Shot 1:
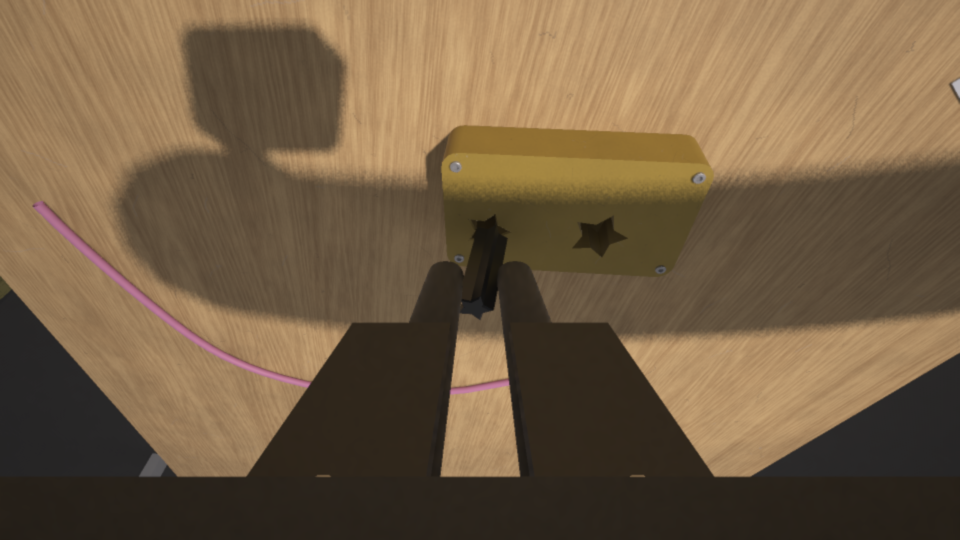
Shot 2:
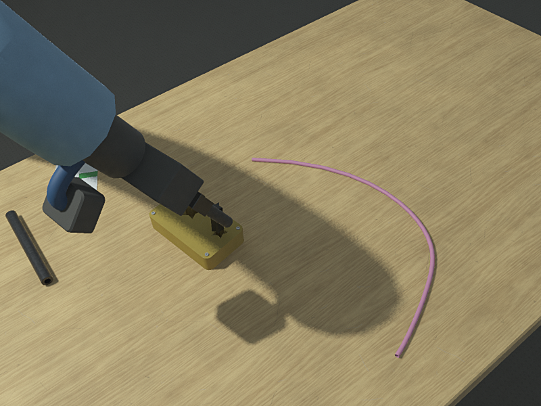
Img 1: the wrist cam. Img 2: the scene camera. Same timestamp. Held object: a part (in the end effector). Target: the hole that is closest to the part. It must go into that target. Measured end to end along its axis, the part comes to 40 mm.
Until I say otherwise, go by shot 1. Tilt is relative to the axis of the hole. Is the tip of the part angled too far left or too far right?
Too far right
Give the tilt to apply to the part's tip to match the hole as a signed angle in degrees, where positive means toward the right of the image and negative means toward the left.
-6°
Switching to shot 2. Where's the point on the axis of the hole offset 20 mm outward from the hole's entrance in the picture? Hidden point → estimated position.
(217, 219)
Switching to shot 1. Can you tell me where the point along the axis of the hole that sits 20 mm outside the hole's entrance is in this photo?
(484, 264)
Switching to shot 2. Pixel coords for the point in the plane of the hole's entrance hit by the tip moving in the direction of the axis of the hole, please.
(218, 231)
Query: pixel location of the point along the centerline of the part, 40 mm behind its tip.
(215, 206)
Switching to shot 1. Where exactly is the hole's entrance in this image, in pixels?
(487, 231)
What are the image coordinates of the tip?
(491, 235)
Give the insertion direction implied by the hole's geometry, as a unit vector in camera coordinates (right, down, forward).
[0.07, -0.71, 0.70]
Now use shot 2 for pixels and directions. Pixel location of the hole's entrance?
(219, 231)
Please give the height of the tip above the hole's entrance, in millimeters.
3 mm
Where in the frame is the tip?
(217, 229)
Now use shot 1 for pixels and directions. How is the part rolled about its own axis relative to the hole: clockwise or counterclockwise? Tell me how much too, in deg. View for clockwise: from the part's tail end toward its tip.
0°
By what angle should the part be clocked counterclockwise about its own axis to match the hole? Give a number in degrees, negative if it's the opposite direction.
0
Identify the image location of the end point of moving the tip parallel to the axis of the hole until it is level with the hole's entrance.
(491, 229)
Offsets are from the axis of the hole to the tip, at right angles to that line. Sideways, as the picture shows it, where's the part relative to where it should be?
Too far right
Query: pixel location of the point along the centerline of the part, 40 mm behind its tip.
(474, 309)
